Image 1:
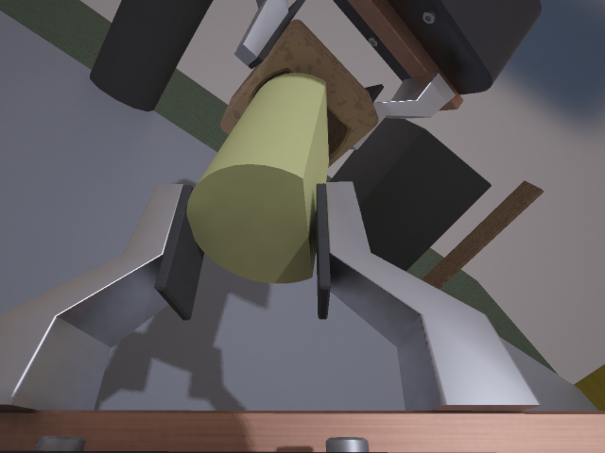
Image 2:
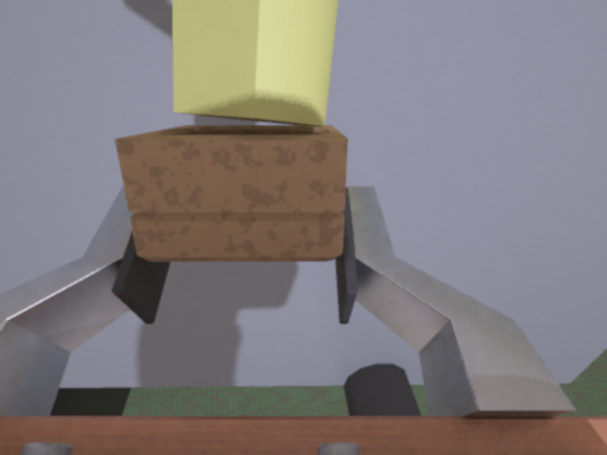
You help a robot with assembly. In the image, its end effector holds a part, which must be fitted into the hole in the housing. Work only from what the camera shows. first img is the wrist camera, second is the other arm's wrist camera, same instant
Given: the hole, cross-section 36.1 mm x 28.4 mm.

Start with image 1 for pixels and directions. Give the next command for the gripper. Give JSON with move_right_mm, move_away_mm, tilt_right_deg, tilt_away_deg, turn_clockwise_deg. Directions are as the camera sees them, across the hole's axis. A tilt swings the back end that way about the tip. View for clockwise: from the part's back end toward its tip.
{"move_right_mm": 0.0, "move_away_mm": 0.1, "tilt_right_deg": 7, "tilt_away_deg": 0, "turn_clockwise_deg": -42}
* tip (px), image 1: [298, 125]
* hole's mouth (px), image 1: [298, 123]
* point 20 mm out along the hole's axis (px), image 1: [297, 150]
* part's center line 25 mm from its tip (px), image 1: [286, 162]
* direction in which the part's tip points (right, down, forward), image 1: [0.13, -0.65, 0.75]
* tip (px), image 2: [247, 119]
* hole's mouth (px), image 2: [247, 130]
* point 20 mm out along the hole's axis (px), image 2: [242, 31]
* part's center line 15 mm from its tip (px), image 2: [250, 46]
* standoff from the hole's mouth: 2.5 mm
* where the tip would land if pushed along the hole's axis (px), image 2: [247, 130]
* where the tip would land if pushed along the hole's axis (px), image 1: [298, 122]
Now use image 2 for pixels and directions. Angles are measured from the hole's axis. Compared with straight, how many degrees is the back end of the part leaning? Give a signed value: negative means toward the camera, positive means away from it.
+4°
